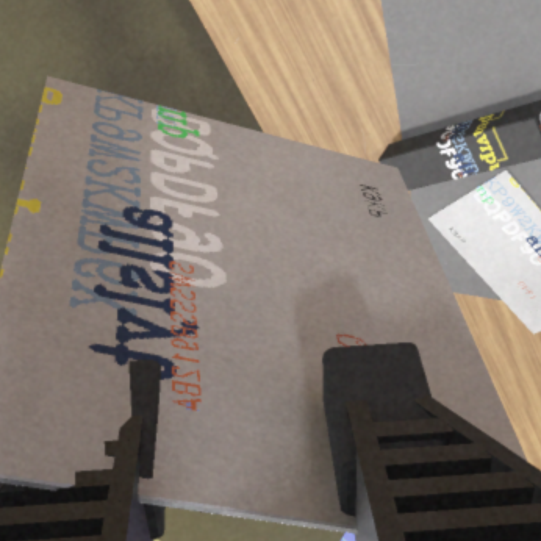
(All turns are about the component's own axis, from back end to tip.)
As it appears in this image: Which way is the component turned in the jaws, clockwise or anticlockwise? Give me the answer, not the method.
clockwise
